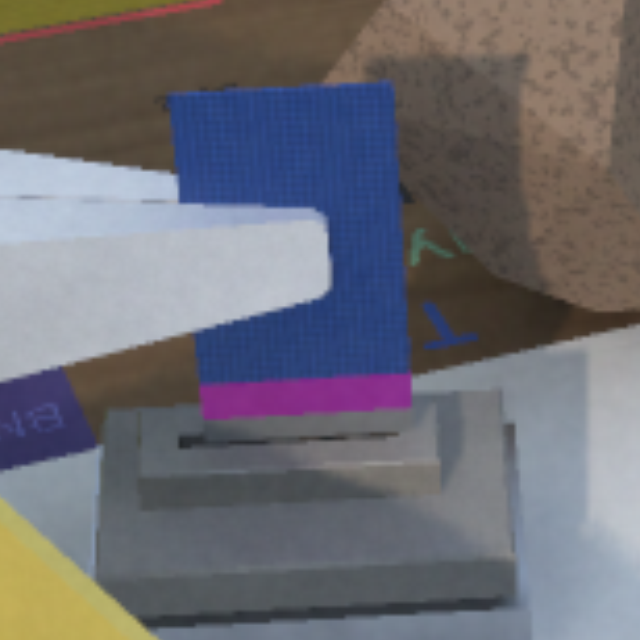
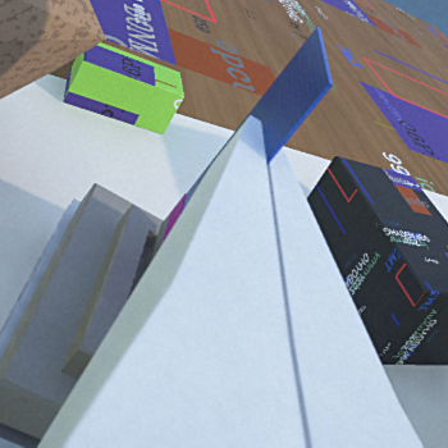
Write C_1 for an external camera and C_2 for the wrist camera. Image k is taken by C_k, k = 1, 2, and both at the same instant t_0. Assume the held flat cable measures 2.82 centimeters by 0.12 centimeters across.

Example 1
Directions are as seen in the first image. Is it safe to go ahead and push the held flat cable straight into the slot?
Not yet. Shift the held flat cable 3.0 mm to the left and 1.1 mm away from the viewer. Then slide it straight in.
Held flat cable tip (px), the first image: [309, 433]
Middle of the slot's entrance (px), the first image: [287, 435]
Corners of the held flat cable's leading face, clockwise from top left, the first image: [205, 437], [413, 424], [413, 430], [205, 442]
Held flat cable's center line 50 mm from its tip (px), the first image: [284, 134]
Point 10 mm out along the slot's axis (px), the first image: [283, 378]
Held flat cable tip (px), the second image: [151, 268]
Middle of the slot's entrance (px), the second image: [141, 279]
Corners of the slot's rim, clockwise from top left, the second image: [149, 230], [159, 235], [131, 342], [118, 335]
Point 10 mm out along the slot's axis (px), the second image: [169, 245]
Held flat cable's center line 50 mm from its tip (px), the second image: [300, 81]
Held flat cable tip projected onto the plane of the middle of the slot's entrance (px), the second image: [148, 271]
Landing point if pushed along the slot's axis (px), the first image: [310, 438]
